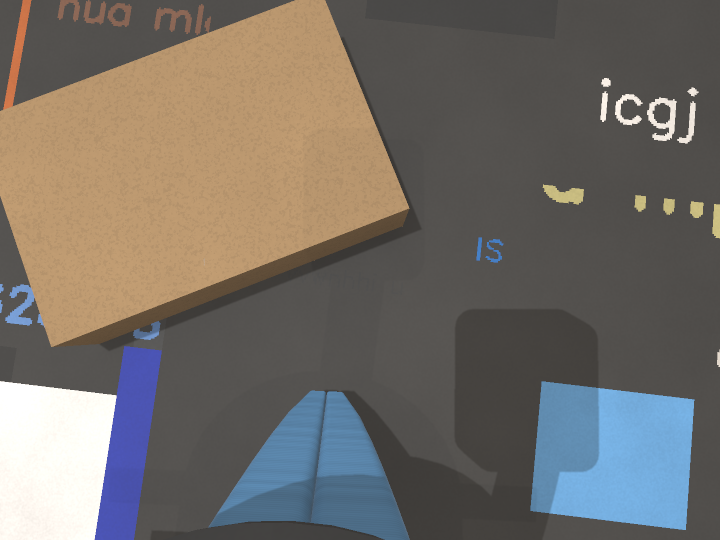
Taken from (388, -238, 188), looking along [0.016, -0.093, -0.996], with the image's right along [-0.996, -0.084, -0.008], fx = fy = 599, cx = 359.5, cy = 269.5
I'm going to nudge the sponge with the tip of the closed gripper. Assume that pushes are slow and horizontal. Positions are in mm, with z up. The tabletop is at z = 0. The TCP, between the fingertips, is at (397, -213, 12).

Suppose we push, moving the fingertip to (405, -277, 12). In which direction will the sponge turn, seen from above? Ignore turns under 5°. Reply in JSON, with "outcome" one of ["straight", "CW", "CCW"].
{"outcome": "CCW"}
